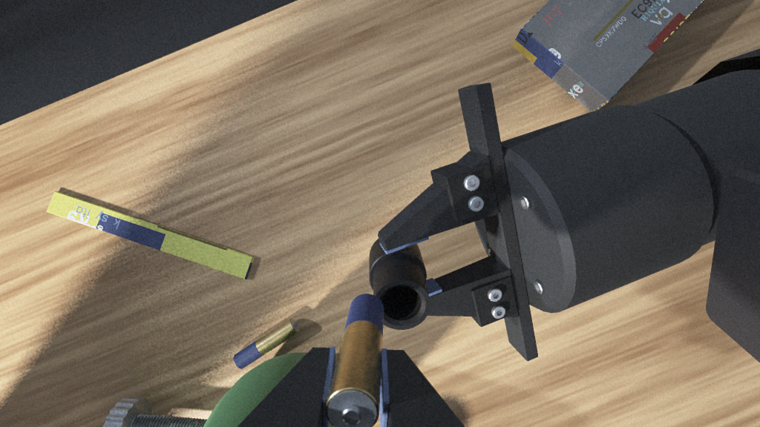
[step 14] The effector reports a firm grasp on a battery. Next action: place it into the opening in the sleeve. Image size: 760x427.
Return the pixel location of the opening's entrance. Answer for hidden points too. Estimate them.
(401, 305)

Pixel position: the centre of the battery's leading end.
(366, 308)

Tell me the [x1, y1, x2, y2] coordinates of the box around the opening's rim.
[382, 288, 421, 322]

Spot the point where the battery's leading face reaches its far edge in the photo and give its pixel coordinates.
(367, 323)

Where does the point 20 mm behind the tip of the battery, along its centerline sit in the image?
(361, 344)

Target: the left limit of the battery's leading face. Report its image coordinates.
(350, 309)

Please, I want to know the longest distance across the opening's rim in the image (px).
40

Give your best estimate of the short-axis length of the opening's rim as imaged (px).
34

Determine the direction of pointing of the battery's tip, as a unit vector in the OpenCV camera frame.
[0.03, -0.20, 0.98]

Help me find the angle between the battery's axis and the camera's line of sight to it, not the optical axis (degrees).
26

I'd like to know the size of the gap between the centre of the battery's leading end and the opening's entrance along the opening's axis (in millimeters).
4.4

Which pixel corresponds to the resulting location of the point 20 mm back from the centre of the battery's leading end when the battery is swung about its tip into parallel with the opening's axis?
(366, 352)

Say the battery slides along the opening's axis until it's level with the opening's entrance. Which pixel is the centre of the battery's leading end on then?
(367, 301)

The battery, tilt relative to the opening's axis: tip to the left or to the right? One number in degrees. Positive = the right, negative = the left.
+3

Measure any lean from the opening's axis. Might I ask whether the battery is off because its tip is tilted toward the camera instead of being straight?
No

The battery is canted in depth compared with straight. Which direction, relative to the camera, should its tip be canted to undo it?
Toward the camera

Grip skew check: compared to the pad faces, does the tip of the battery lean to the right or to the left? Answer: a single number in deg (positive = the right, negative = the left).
+3

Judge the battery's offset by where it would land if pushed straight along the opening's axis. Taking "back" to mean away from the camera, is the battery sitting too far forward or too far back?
too far forward

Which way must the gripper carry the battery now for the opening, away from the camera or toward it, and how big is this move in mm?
Away from the camera, 2.5 mm.
